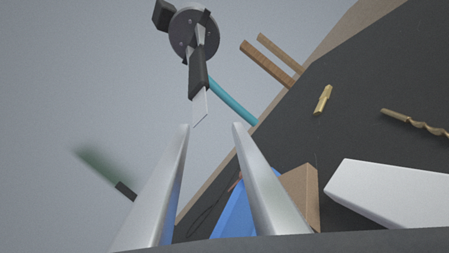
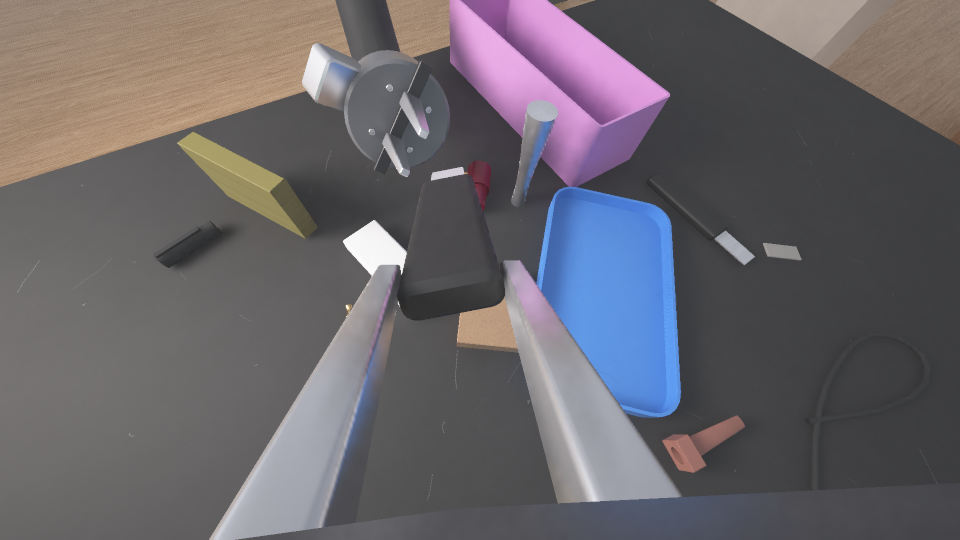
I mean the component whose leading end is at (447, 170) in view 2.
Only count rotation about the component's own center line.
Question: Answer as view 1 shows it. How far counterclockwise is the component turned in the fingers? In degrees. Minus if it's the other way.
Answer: -10
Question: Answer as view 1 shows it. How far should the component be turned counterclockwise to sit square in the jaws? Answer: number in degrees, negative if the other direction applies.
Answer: 10
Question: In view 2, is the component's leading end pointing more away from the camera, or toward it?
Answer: Away
